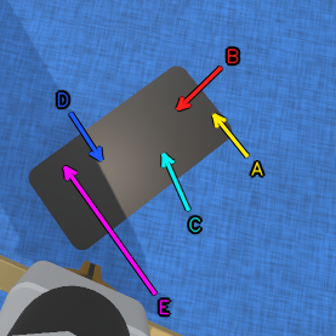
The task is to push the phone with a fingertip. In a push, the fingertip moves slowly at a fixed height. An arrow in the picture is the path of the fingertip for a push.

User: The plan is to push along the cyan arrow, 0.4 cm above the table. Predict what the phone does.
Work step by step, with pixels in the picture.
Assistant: The push goes from [188, 209] to [163, 155].
In the picture, it goes mostly up.
The center of mass is at [131, 153].
The push's line passes right of the center of mass.
Pushing up, right of the center of mass, turns it counterclockwise.
Answer: It slides, and turns counterclockwise by about 20° (seen from above).
